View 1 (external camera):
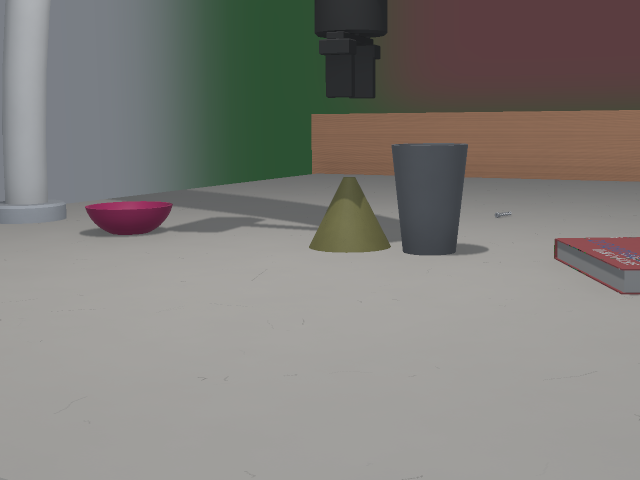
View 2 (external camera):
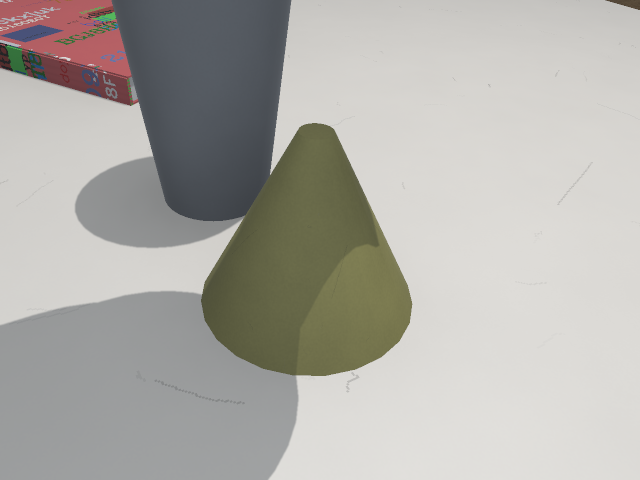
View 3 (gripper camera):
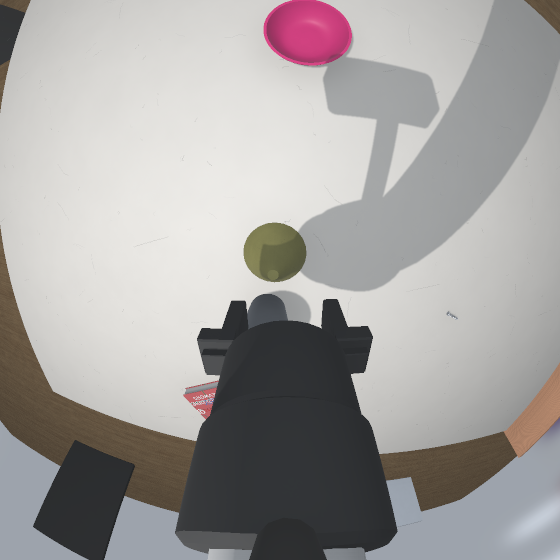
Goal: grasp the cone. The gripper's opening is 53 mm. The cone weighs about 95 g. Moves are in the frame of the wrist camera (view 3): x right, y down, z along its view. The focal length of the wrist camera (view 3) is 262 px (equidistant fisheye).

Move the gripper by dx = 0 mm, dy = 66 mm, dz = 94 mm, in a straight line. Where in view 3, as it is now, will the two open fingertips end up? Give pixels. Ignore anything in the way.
(259, 361) and (307, 361)

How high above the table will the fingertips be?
75 mm

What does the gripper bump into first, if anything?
The cup

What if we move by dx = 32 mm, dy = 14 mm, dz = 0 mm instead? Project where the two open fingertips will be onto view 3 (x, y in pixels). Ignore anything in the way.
(292, 333) and (364, 330)

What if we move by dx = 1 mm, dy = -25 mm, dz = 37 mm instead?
(254, 278) and (316, 277)

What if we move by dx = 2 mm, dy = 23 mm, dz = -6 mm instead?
(249, 347) and (325, 346)

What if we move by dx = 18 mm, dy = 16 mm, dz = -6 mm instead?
(272, 338) and (347, 336)
